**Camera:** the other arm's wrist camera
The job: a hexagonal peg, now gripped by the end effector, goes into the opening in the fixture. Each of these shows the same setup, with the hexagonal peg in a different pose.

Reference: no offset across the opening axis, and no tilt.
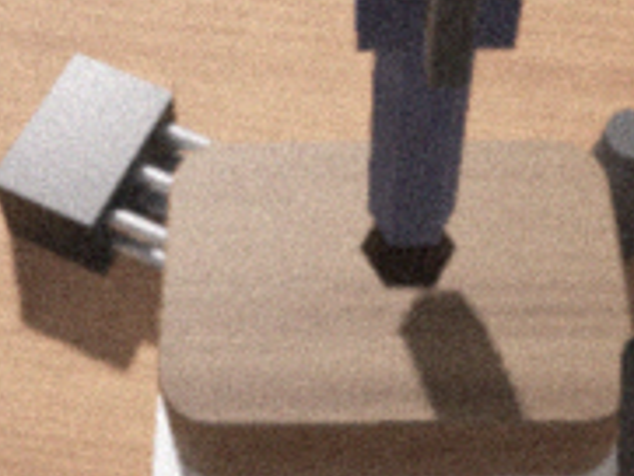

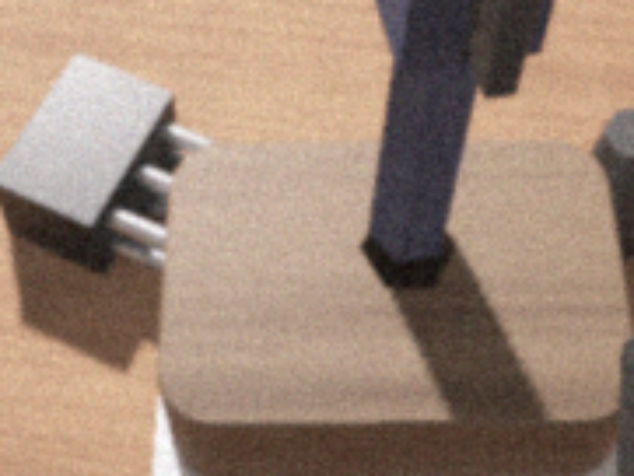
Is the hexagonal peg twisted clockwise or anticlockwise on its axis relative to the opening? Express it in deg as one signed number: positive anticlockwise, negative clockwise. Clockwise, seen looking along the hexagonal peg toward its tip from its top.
12
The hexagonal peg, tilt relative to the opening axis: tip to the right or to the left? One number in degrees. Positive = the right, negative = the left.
-3
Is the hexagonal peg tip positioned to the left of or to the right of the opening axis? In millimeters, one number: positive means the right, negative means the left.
-0.2

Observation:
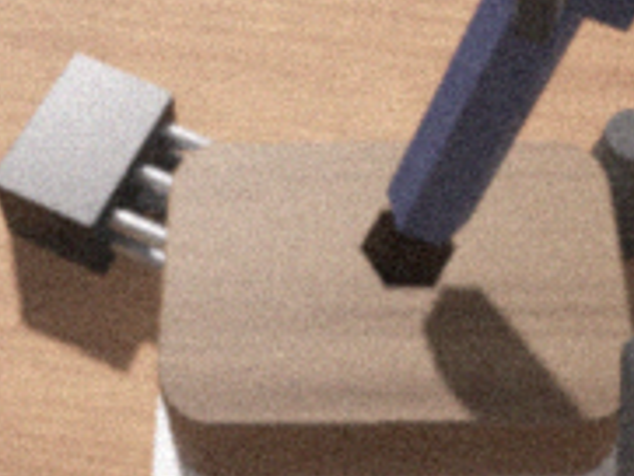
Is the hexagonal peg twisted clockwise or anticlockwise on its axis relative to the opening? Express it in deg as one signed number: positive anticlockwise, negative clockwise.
-15
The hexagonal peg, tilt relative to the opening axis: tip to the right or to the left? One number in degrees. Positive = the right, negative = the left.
-14
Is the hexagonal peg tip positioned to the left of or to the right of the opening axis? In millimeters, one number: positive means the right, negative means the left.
2.1

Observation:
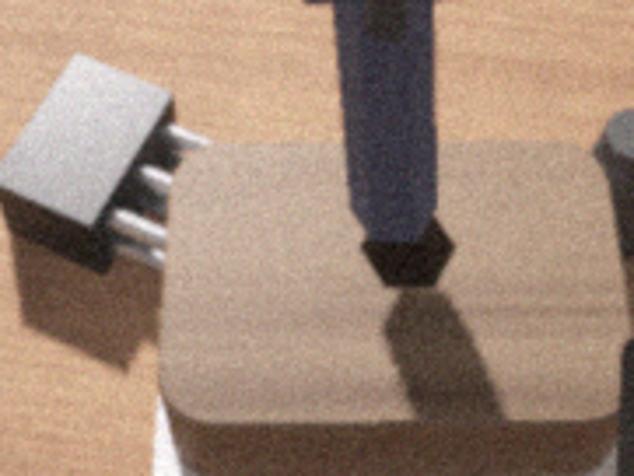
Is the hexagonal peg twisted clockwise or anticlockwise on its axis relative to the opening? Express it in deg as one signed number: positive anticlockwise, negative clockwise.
-1
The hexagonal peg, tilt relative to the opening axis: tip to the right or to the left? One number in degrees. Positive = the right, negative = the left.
4
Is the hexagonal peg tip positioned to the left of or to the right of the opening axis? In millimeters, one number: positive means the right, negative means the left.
-2.5

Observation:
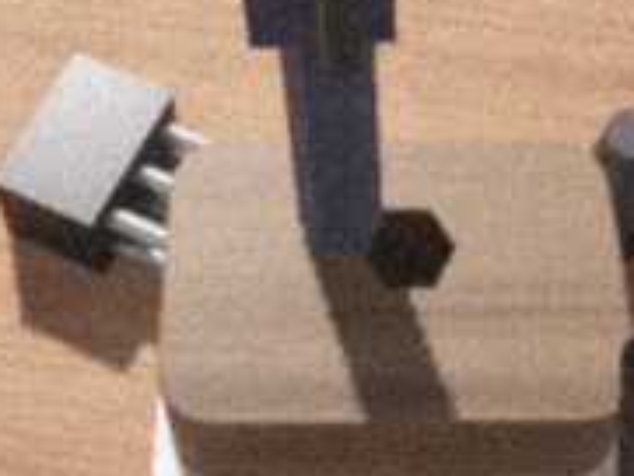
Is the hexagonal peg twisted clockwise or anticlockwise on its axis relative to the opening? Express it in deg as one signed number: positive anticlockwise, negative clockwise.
0
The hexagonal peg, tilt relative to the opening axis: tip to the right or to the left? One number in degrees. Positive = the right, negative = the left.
3
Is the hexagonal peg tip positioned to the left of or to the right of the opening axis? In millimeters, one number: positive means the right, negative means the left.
-10.3

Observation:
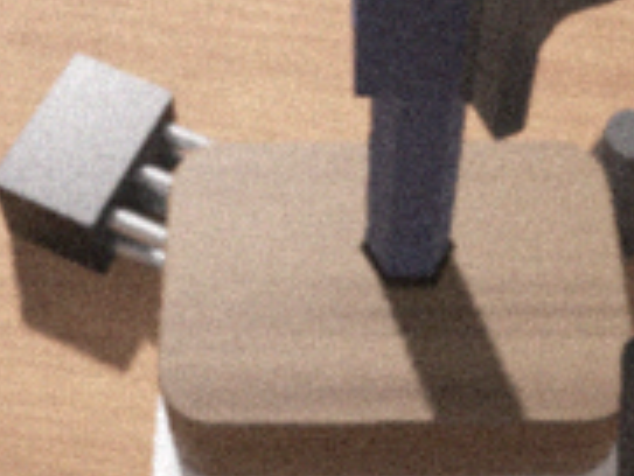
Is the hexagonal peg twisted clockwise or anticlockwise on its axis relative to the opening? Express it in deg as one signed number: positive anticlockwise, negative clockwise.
0
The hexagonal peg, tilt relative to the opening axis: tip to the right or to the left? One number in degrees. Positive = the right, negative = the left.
0
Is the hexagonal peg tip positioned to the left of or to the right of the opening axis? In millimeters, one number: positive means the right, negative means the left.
-0.1

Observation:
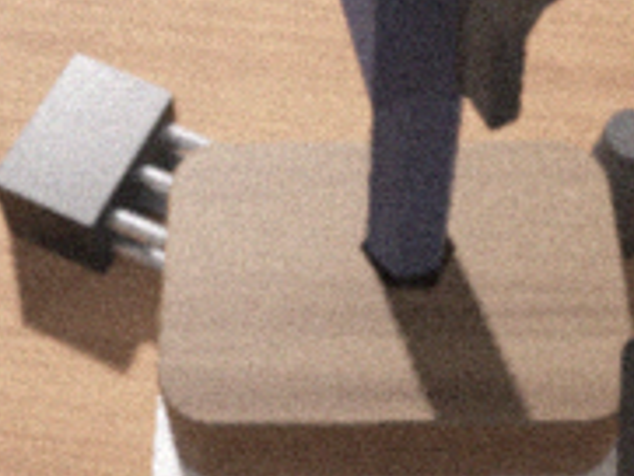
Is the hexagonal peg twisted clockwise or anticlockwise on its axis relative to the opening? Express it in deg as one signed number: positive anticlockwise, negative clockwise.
12
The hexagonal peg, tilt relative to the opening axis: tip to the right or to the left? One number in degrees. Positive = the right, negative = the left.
0
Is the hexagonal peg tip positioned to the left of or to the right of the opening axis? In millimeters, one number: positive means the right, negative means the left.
-0.2

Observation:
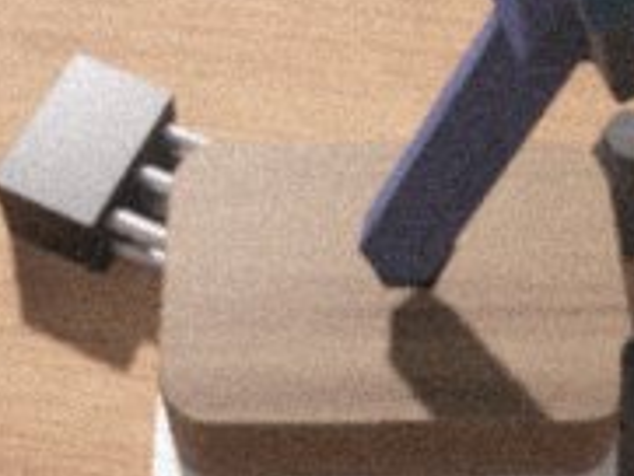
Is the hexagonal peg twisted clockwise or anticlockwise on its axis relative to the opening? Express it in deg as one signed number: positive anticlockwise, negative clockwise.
16
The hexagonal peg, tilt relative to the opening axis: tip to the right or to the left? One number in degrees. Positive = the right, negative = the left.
-18
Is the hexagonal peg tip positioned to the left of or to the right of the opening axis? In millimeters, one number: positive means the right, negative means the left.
-1.8
